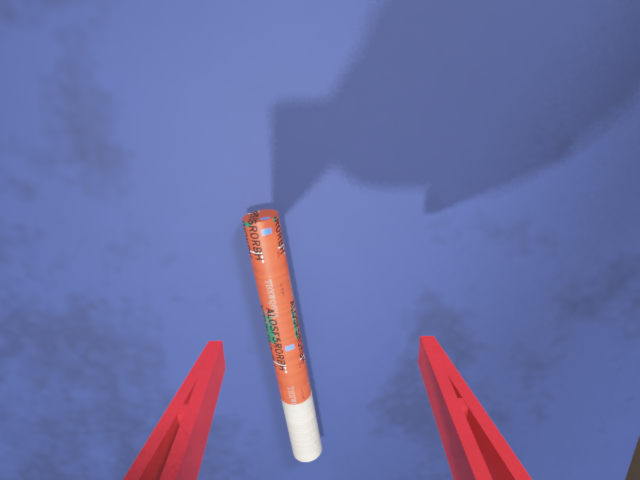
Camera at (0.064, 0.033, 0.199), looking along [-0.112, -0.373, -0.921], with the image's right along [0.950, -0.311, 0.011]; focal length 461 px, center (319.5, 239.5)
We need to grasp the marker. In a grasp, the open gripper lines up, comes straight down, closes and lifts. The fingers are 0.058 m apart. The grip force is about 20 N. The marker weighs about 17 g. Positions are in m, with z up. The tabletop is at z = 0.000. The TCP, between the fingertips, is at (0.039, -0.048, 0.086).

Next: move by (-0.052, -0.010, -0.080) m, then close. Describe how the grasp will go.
A finger hits the marker on the way in.

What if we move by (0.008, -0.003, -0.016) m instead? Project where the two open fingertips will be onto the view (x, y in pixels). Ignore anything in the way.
(258, 324) and (434, 320)

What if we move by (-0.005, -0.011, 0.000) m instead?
(223, 386) and (411, 382)

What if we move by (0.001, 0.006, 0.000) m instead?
(218, 338) and (416, 334)

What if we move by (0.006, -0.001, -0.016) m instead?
(250, 322) and (426, 318)

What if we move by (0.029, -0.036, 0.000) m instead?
(353, 419) and (534, 414)

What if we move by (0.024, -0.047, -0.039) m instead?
(339, 369) and (481, 366)

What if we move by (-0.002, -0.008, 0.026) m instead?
(212, 444) and (441, 438)

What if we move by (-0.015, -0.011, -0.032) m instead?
(215, 335) and (369, 331)
